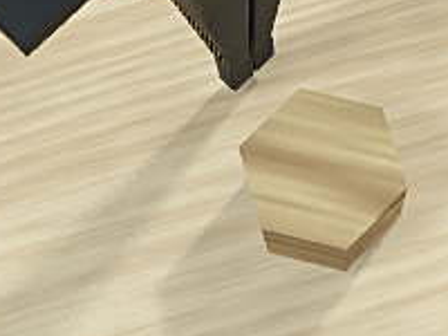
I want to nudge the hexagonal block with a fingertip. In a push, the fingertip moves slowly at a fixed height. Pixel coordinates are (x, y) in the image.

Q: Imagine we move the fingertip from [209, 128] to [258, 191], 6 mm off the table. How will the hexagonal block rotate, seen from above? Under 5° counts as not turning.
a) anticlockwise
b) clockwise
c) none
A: a
